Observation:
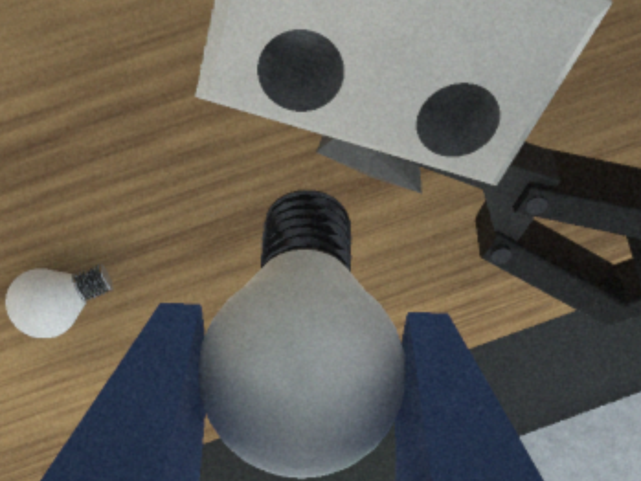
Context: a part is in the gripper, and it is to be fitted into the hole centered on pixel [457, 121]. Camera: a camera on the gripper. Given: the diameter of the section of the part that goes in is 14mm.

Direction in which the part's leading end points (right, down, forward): [0.03, -0.80, 0.59]
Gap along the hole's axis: 29 mm
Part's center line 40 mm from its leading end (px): (299, 430)

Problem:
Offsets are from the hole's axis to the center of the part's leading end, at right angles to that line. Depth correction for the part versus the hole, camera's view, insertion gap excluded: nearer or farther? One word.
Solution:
farther
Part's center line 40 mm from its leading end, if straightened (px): (299, 430)
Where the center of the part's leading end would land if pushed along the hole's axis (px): (311, 116)

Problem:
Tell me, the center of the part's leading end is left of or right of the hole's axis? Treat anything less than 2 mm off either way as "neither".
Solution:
Left

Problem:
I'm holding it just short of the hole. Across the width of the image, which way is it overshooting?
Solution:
To the left.
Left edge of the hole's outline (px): (416, 126)
